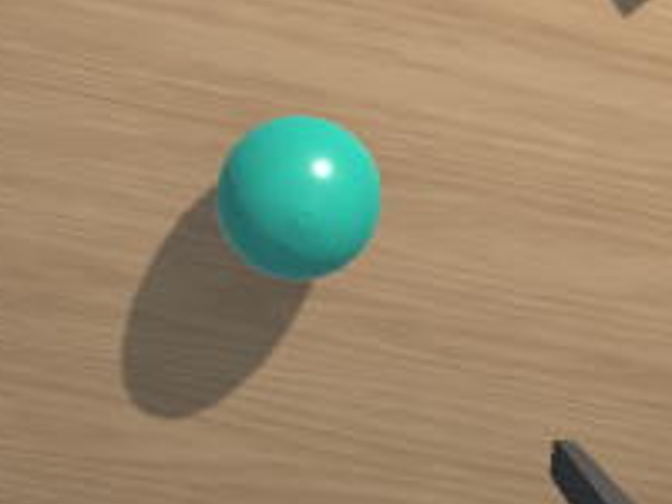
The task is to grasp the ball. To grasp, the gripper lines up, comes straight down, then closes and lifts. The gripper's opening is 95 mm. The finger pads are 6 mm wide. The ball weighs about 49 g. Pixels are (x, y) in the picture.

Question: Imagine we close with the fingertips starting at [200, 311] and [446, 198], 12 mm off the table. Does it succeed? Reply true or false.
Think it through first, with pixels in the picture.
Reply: Way in: clear.
The fingers overlap it by 28 mm from their tips.
They only catch its edge, so the first finger pushes it aside.
Answer: false
